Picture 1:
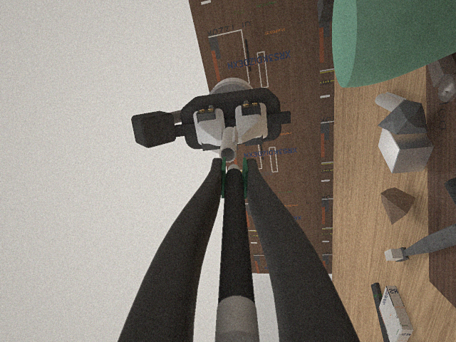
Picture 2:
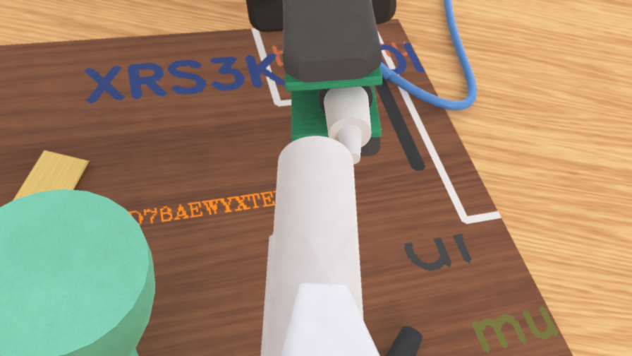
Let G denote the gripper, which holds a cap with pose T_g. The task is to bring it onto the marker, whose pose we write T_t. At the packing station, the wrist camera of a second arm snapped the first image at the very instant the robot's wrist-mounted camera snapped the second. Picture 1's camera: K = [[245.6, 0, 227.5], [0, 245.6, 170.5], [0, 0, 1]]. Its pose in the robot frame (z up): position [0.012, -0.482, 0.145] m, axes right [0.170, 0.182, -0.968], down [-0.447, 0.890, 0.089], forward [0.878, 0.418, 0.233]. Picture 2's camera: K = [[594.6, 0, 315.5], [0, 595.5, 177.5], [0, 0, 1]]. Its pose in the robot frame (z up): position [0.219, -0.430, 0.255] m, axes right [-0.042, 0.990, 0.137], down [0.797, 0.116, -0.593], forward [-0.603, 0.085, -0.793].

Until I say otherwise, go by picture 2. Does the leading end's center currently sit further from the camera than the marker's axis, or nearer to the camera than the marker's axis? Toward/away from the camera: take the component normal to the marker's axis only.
nearer
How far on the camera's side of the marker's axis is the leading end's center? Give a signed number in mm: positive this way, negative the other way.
4.3
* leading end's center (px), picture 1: [227, 154]
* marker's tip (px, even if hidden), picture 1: [233, 166]
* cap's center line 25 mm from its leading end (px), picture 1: [228, 143]
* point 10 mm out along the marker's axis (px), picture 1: [233, 160]
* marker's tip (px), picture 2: [352, 158]
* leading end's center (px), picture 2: [315, 163]
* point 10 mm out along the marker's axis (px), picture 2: [357, 202]
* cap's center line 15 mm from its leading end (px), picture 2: [315, 237]
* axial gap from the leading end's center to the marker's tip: 5.0 mm
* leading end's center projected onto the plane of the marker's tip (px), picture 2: [314, 142]
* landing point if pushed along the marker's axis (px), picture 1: [227, 157]
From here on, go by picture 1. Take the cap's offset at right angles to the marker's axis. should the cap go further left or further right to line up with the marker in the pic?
further right
